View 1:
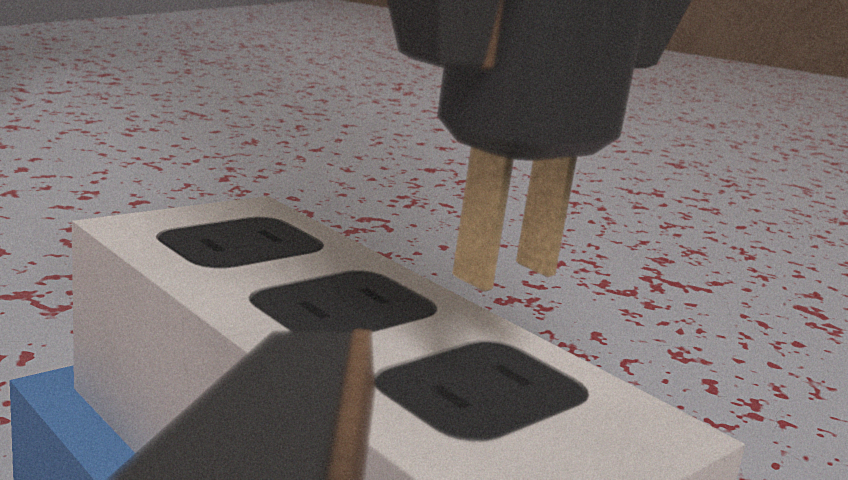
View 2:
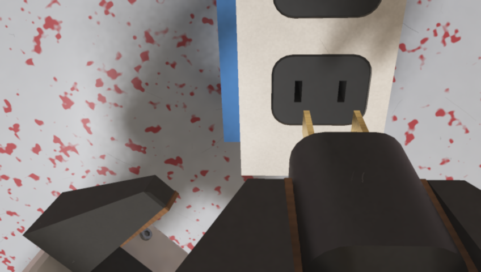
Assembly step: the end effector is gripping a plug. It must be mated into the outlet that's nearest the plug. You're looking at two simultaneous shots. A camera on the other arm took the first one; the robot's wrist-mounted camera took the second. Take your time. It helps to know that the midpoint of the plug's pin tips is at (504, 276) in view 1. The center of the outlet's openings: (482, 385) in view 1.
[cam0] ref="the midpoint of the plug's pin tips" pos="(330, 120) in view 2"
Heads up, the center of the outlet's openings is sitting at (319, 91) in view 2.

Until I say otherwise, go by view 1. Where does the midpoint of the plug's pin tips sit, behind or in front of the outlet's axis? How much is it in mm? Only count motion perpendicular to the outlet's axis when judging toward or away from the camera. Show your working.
View 1: tip at (504, 276), outlet at (482, 385)
View 2: tip at (330, 120), outlet at (319, 91)
Let g be the gap along the axis, d the offset away from view 1's camera, and s the offset to the right in view 1
s ≈ 0.8 mm
In view 1 it looks 15.2 mm out along the axis: 0.89 g + 0.46 d = 15.2
In view 2 it looks 0.7 mm across the axis (right is positive): 0.91 d + 0.41 s = 0.7
Solving: g = 16.9 mm, d = 0.4 mm
Answer: 0.4 mm behind

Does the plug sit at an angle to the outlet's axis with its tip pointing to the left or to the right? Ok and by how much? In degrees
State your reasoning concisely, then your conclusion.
Tip at (504, 276)
30 mm back along its center line: (540, 60)
If it were straight, that would be at (537, 60)
The difference has a component of 3.0 px to the right
At about 7.82 px/mm, that's 3.0 / 7.82 = 0.4 mm
Its rear end leans asin(0.4 / 30) = 1° that way, so its tip points to the left
Answer: 1 degree left
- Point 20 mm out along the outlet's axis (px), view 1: (501, 256)
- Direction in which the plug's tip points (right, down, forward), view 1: [-0.13, 0.94, 0.32]
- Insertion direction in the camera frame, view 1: [-0.11, 0.94, 0.33]
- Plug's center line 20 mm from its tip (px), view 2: (343, 164)
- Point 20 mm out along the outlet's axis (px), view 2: (328, 125)
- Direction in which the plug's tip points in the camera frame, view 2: [0.04, -0.52, 0.85]
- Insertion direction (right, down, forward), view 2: [0.05, -0.52, 0.85]
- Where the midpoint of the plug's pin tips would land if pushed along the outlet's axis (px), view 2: (322, 92)
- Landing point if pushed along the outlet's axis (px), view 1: (487, 385)
